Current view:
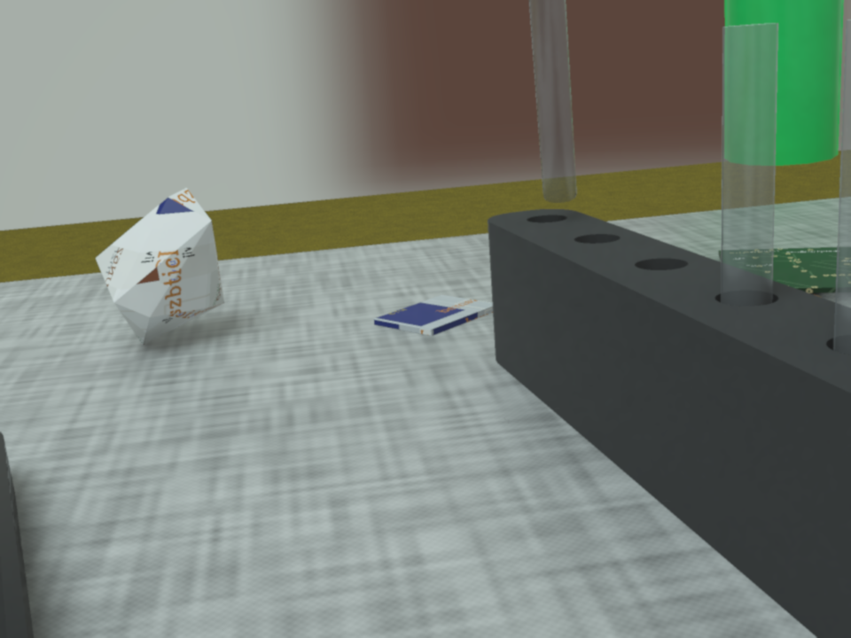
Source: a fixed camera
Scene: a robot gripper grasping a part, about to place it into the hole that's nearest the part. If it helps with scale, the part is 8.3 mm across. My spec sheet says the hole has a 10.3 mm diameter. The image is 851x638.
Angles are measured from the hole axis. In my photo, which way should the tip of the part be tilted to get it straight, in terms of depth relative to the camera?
Toward the camera
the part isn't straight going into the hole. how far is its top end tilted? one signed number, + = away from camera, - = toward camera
-10°
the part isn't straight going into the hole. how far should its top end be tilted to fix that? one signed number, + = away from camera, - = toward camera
+10°
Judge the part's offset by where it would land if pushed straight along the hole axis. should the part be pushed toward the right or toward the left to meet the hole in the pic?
toward the left
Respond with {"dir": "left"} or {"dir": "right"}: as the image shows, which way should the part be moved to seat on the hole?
{"dir": "left"}
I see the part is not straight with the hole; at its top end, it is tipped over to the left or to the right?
It is tipped to the left.
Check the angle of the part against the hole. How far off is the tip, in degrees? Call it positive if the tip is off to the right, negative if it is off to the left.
+2°
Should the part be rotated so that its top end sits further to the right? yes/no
yes
